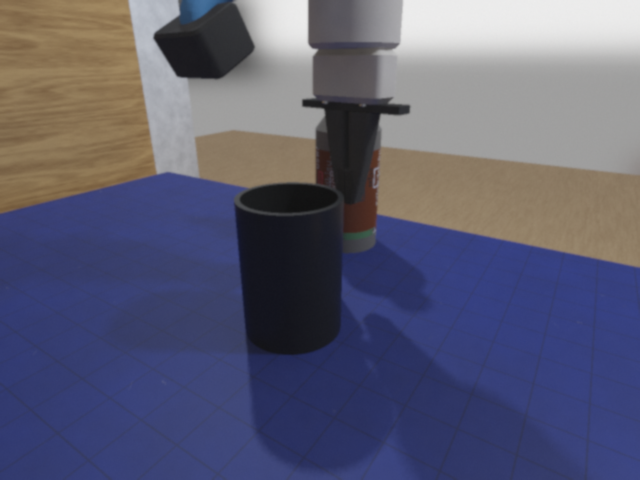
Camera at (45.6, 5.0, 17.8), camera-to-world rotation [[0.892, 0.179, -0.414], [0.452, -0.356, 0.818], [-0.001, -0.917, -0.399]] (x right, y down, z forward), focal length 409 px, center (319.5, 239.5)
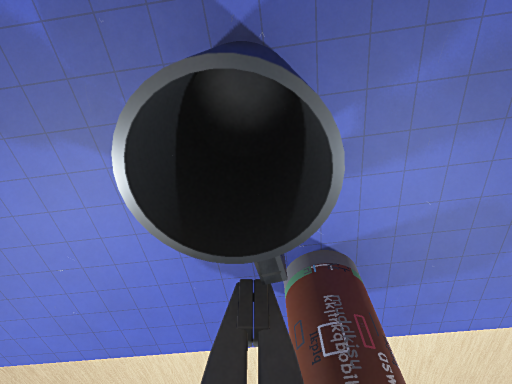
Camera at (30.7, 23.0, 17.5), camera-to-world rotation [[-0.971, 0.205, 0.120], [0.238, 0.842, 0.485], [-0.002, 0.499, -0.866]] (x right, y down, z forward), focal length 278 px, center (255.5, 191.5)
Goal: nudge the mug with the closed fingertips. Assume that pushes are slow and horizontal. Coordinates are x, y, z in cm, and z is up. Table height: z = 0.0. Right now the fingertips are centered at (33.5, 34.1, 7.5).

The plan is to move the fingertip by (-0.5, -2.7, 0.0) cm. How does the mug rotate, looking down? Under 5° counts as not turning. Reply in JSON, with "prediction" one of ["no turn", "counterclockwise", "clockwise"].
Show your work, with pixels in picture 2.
The push goes from (253, 288) to (249, 246).
In picture 2, it goes mostly up.
The center of mass is at (243, 139). Projected to the push's height, it's at (239, 166).
The push's line passes through the center of mass.
Pushing up, through the center of mass, slides it with almost no turn.
Answer: {"prediction": "no turn"}

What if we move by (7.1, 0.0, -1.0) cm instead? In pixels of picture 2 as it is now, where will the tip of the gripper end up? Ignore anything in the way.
(134, 294)

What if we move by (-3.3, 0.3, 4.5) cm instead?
(341, 378)
